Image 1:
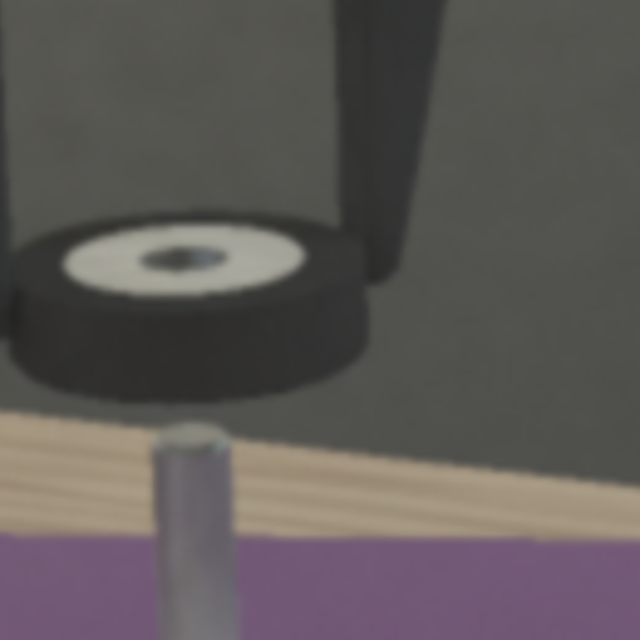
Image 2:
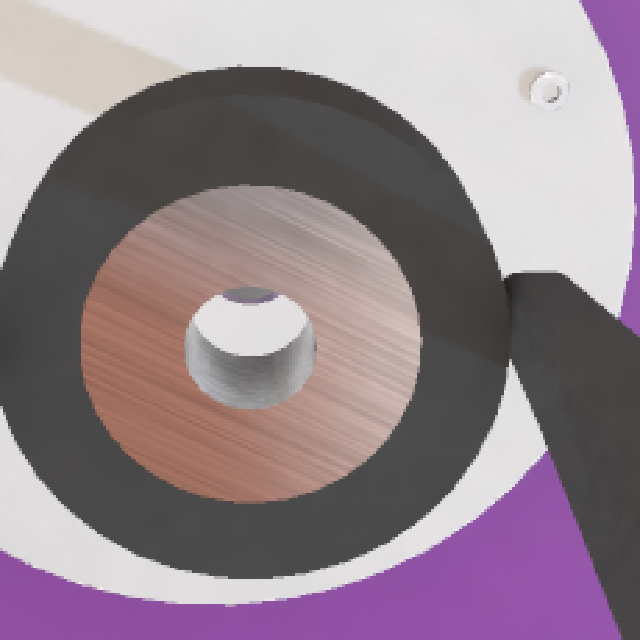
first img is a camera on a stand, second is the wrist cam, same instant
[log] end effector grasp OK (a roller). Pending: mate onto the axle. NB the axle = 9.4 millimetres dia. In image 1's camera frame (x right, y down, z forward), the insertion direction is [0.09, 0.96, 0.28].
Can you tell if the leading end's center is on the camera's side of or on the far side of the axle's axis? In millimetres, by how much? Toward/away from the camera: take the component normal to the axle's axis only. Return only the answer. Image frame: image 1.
0.0 mm
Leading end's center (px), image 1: (187, 350)
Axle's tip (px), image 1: (190, 434)
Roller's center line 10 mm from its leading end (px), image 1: (183, 268)
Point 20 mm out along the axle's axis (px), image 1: (183, 271)
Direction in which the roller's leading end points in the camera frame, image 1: [0.09, 0.96, 0.28]
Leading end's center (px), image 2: (250, 299)
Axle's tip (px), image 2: (250, 260)
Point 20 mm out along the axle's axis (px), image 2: (250, 341)
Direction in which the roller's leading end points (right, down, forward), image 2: [0.00, -0.31, 0.95]
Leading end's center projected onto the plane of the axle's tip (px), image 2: (250, 260)
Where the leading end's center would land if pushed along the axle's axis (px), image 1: (190, 434)
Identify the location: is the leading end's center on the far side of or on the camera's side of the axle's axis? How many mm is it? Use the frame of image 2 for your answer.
0.0 mm
